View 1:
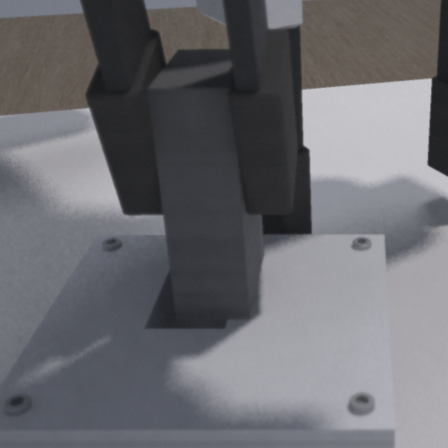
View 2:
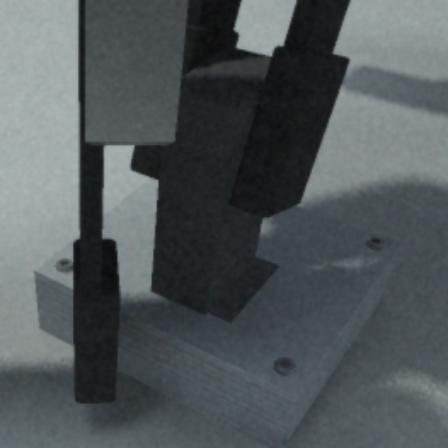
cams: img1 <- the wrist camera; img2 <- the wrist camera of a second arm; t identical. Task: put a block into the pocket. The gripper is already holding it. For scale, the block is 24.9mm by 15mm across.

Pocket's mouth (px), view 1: [197, 291]
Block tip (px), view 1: [223, 285]
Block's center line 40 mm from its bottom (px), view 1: [207, 114]
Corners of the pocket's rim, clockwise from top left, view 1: [173, 259], [243, 259], [225, 328], [144, 328]
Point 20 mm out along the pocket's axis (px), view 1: [188, 209]
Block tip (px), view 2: [203, 276]
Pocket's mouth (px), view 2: [226, 280]
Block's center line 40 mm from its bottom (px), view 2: [225, 122]
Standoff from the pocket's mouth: 0.01 cm
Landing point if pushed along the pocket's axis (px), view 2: [203, 277]
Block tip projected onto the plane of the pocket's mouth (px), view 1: [223, 286]
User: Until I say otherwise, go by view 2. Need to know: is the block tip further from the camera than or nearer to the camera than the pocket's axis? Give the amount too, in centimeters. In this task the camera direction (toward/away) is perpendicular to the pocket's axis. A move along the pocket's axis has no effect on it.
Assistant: Further, 0.02 cm
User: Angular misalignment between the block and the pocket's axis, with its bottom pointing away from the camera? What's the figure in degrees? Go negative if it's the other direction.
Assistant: 0
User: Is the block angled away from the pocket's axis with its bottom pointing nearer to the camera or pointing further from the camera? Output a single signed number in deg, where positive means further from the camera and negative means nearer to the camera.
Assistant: 0
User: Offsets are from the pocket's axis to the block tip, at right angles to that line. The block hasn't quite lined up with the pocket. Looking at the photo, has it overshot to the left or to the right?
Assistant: It has overshot to the left.
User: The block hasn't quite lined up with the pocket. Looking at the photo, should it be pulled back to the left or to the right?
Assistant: It should be pulled back to the right.
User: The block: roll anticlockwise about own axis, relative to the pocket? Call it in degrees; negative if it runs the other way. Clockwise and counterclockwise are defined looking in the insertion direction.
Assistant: 0
